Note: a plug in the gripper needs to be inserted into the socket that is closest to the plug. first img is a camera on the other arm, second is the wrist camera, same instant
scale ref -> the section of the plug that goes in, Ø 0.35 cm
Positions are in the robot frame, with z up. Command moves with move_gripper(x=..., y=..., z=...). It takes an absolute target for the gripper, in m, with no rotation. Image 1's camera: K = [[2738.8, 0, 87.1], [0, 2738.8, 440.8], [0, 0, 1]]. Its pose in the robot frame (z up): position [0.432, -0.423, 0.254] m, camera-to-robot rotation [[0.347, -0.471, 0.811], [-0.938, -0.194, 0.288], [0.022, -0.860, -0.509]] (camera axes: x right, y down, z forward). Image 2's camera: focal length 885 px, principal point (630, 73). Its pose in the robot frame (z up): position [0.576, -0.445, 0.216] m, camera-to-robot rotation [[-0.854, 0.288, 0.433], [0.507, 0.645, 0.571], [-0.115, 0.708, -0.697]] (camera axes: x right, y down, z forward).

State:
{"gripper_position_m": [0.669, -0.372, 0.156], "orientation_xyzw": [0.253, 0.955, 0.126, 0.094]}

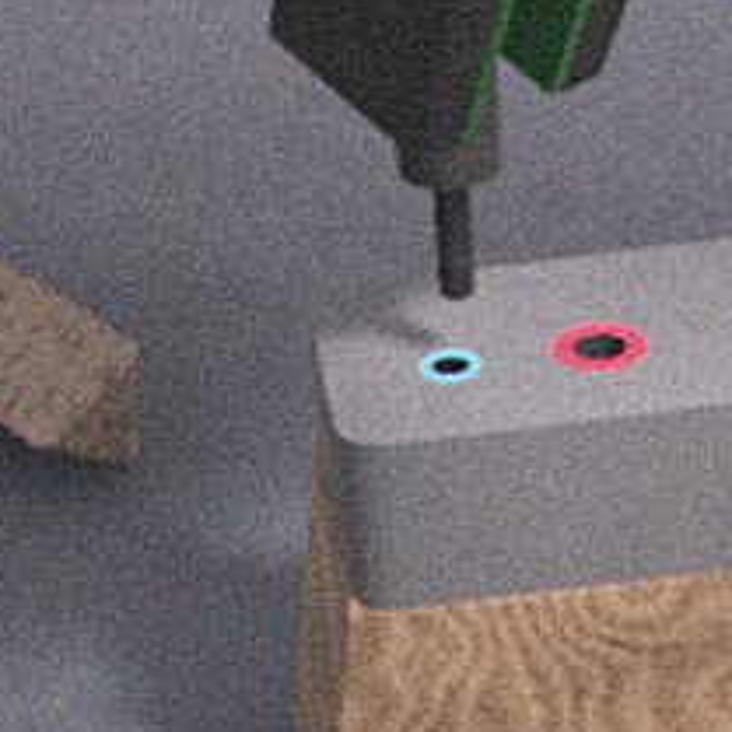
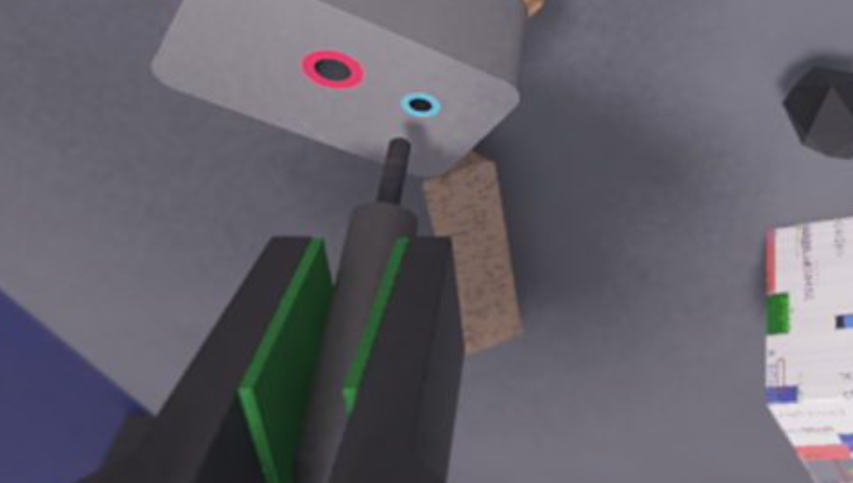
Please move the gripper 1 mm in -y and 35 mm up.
move_gripper(x=0.669, y=-0.373, z=0.191)
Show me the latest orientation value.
[0.253, 0.955, 0.126, 0.094]
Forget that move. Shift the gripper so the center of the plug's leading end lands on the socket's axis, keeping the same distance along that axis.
move_gripper(x=0.667, y=-0.371, z=0.156)
